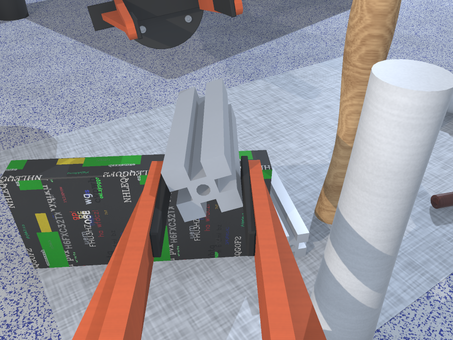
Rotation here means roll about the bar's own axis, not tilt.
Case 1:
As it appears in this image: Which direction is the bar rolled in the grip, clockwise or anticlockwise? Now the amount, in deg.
Anticlockwise, 18 degrees
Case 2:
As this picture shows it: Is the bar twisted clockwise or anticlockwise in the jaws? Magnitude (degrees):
Anticlockwise, 18 degrees
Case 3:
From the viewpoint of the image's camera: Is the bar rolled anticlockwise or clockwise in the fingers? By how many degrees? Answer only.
Anticlockwise, 18 degrees
